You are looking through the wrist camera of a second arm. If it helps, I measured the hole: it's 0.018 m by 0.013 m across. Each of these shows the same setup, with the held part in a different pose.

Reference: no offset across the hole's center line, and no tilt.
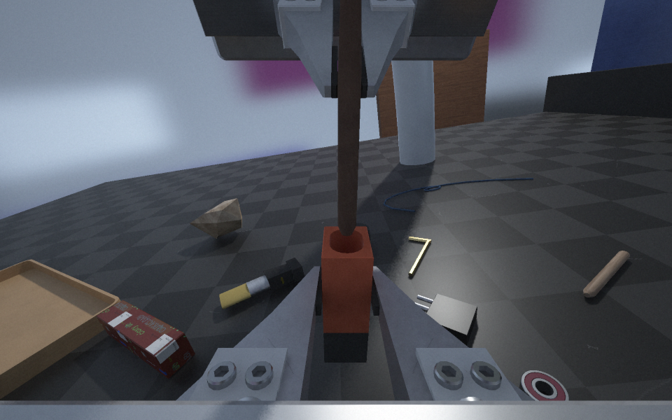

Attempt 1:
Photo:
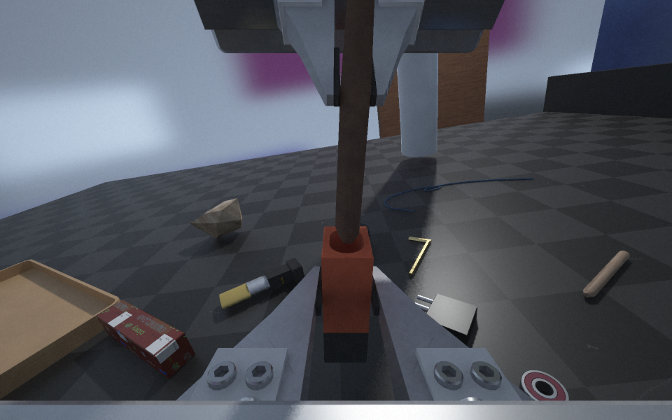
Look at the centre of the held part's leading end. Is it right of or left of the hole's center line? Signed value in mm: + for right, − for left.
0
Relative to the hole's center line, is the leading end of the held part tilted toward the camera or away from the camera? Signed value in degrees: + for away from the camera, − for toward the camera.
0.1
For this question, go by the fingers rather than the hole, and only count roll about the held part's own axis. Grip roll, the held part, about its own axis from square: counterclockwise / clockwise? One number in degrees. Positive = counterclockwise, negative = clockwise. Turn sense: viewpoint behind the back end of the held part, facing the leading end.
23.6

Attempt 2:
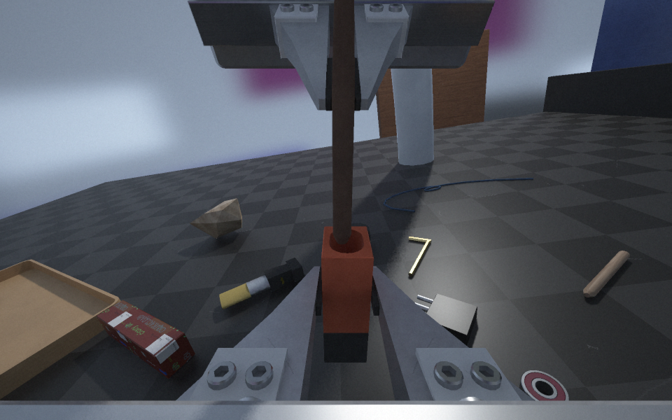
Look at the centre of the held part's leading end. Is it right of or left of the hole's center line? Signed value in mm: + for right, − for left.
-2
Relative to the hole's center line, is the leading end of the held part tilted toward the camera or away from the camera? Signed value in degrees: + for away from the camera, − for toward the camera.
-0.1
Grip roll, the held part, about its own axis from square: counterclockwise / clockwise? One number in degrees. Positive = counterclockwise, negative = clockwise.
0.0

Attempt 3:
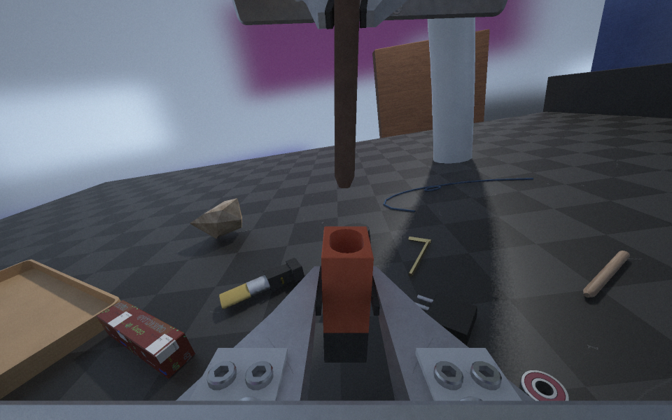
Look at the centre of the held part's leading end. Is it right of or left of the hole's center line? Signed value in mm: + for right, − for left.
-1
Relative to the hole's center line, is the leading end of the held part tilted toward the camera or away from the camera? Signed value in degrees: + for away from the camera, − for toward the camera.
0.0
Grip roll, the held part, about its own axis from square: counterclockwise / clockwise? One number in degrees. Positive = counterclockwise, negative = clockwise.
7.9

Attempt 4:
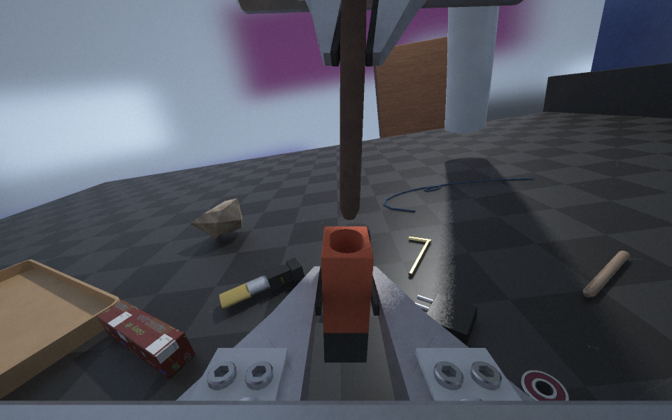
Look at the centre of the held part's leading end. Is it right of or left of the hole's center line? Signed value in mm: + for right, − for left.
1
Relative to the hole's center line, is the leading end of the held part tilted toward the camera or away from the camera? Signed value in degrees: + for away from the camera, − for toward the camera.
0.2
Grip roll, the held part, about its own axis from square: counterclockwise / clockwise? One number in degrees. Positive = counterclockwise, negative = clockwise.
9.4

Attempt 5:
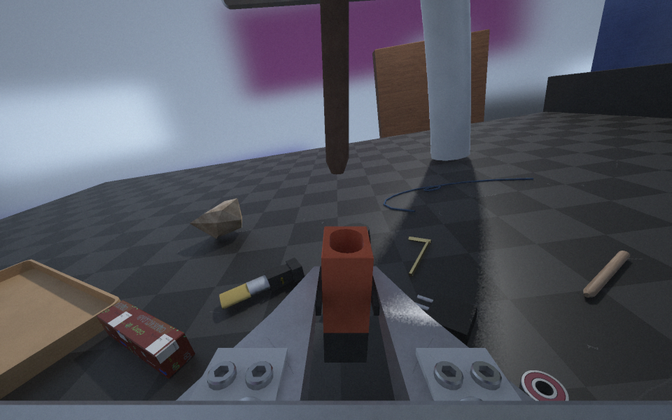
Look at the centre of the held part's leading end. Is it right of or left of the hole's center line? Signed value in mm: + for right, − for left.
-3
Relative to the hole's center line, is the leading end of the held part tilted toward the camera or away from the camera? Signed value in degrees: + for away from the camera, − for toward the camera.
0.1

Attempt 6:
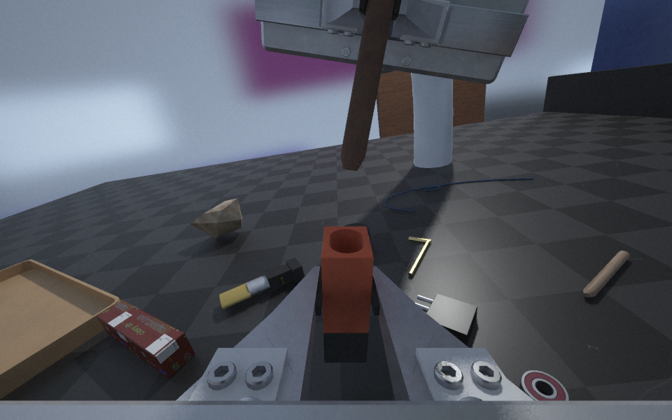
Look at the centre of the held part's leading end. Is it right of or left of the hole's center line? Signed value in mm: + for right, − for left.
1
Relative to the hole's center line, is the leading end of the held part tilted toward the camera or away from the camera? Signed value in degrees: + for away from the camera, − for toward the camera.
-18.0
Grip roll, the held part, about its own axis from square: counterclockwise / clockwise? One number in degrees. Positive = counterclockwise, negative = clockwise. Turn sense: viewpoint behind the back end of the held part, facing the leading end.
13.2

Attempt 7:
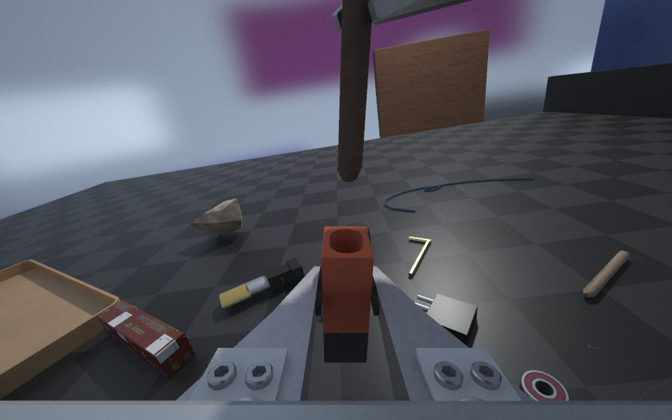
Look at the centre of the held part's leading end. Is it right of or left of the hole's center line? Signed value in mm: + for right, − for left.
1
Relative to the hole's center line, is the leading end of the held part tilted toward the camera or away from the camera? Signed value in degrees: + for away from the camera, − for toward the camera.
-1.2
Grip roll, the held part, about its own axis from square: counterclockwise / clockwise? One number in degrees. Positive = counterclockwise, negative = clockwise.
25.0
